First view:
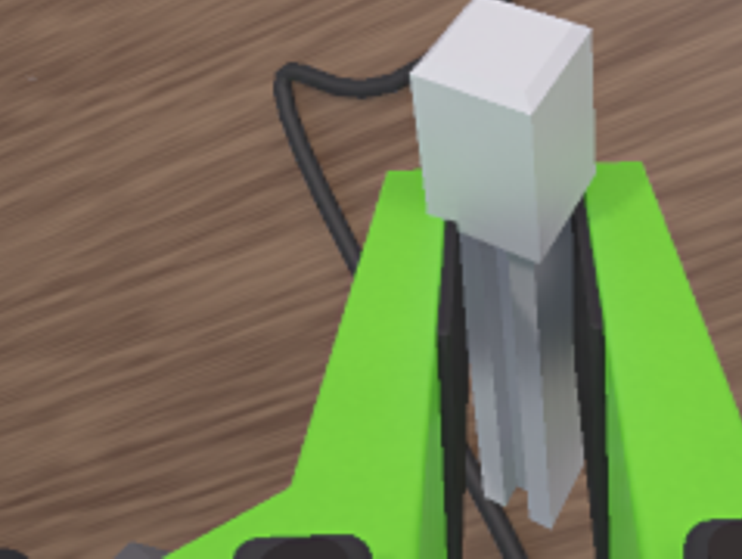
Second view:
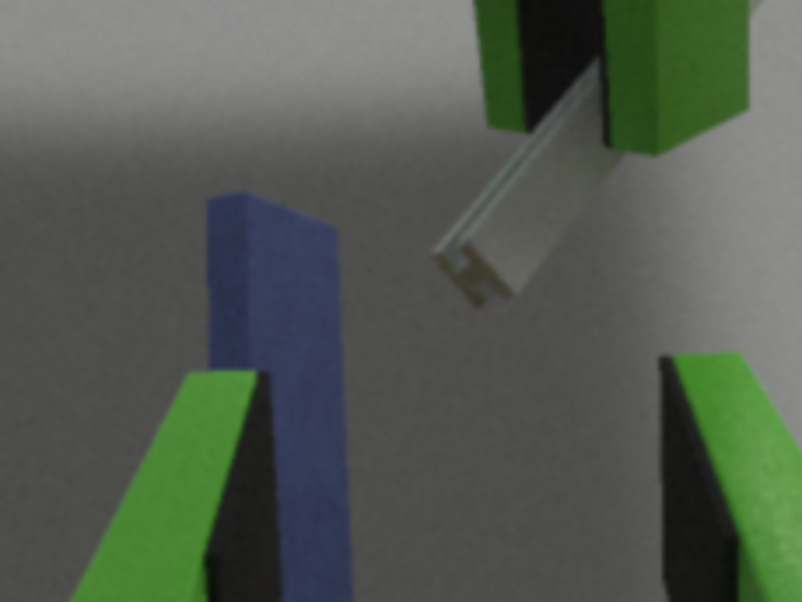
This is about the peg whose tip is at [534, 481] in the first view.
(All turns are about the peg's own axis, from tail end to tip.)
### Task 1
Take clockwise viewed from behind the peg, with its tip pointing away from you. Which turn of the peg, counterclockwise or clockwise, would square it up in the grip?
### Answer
Counterclockwise
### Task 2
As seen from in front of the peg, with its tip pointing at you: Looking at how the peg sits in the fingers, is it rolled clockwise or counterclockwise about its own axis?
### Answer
Counterclockwise
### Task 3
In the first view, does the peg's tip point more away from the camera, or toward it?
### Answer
Away
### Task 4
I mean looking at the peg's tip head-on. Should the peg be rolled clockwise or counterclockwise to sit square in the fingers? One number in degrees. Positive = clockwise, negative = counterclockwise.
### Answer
29
